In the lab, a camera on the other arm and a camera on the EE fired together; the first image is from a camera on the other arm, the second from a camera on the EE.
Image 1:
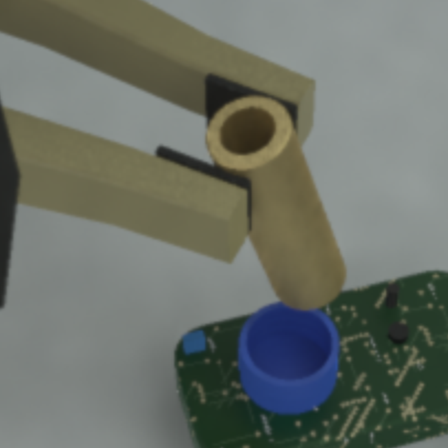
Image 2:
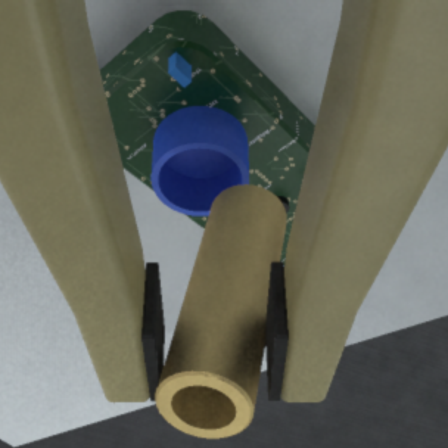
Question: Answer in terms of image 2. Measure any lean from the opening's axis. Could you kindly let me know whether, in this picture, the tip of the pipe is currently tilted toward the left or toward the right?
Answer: The tip is tilted toward the right.
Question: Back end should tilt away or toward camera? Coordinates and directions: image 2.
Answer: away
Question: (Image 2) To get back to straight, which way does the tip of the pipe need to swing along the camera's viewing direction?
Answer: Toward the camera
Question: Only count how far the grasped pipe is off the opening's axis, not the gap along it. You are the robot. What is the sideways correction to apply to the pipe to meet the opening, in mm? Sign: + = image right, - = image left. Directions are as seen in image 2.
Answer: -11.1 mm
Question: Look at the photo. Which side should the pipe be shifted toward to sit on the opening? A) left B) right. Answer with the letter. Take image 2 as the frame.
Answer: A
